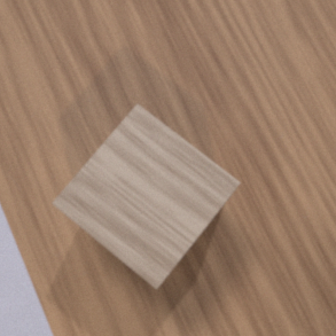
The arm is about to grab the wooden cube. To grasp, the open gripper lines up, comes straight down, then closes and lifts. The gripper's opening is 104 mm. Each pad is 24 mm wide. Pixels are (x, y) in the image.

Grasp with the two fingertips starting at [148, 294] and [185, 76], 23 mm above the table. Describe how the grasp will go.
It's held firmly, and lifts cleanly.
